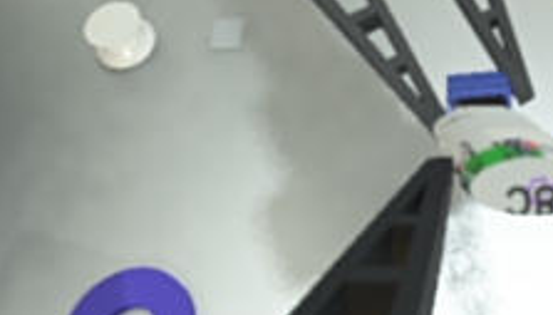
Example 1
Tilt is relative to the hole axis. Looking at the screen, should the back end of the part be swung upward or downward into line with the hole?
downward
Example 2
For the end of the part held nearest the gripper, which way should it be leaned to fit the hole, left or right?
left
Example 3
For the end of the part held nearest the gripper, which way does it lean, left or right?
right
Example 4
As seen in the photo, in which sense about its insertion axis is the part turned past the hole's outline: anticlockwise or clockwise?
clockwise
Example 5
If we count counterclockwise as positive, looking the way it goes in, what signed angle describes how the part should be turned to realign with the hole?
5°
